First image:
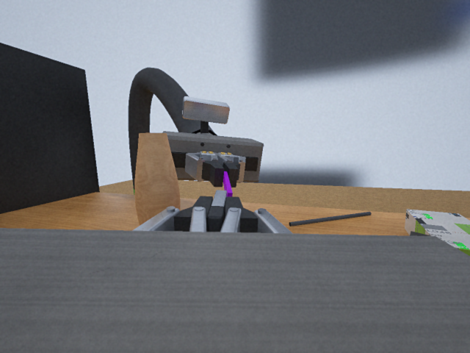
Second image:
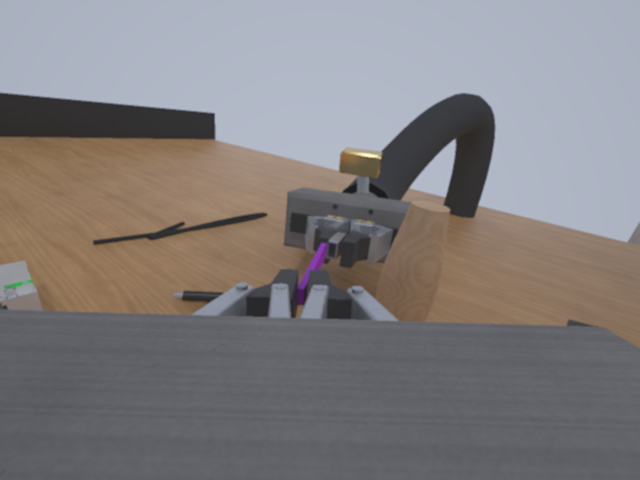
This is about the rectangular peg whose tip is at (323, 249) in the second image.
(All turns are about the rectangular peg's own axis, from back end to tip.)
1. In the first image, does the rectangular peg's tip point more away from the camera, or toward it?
Toward

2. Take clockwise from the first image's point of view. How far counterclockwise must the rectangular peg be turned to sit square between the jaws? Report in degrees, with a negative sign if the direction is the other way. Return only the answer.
0
